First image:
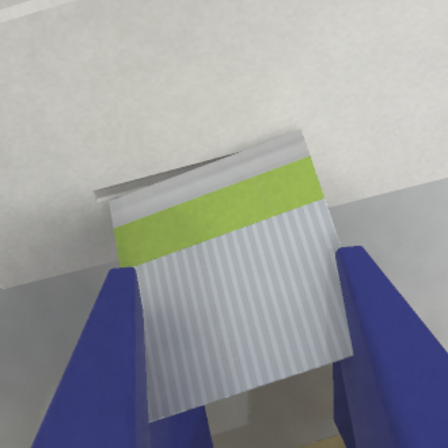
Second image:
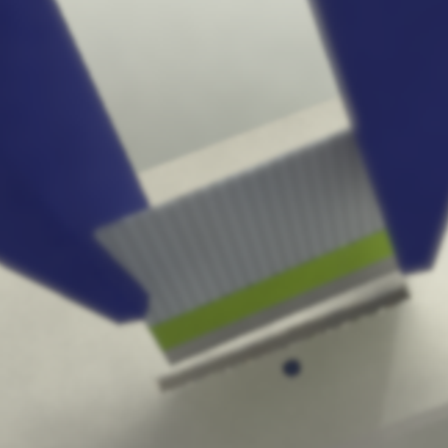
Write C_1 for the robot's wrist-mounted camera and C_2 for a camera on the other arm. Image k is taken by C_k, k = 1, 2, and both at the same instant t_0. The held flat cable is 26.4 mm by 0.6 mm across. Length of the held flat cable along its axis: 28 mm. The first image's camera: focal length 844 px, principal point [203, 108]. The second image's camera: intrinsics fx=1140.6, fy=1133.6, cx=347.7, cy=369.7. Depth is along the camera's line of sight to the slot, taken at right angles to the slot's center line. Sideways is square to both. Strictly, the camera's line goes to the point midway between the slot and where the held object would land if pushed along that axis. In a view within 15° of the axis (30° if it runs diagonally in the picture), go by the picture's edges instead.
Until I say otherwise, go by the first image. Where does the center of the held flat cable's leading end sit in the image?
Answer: [203, 167]
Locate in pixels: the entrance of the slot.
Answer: [194, 170]
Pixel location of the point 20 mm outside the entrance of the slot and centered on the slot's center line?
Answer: [207, 300]
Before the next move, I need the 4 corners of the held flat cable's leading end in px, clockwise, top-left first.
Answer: [112, 200], [297, 130], [298, 133], [114, 202]
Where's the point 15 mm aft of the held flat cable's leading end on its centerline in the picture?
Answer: [230, 273]
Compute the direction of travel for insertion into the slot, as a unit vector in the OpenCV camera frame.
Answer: [-0.08, -0.68, 0.73]
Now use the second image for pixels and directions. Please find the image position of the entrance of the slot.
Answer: [282, 339]
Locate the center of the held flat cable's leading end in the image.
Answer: [289, 314]
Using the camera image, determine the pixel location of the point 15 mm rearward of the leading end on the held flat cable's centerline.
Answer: [269, 247]
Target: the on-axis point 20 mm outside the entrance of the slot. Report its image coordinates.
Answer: [224, 218]
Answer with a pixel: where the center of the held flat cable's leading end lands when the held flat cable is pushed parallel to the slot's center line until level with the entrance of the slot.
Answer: [292, 321]
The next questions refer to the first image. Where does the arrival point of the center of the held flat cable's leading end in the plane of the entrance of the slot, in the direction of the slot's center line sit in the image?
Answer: [202, 158]
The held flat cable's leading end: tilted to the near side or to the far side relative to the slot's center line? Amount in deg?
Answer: 11.3° to the near side
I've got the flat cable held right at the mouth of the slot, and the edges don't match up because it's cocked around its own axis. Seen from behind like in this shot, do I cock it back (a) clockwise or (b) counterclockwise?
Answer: a
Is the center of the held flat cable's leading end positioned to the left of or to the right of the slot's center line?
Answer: right
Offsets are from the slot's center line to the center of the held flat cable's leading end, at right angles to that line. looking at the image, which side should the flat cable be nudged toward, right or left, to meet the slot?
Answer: left
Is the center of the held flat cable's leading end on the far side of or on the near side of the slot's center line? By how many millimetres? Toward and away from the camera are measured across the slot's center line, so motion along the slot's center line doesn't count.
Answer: 2.0 mm to the near side
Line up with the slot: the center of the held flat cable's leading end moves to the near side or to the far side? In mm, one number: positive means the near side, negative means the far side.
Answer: -2.0
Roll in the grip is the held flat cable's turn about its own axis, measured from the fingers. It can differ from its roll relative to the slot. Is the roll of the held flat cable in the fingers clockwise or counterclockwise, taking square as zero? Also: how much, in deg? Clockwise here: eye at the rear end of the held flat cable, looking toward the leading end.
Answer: 17.9° counterclockwise
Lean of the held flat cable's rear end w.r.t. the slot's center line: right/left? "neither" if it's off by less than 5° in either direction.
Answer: right
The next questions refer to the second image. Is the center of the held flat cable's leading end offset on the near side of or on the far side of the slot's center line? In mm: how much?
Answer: 1.5 mm to the far side
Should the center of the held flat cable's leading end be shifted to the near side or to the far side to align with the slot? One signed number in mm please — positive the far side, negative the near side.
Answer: -1.5
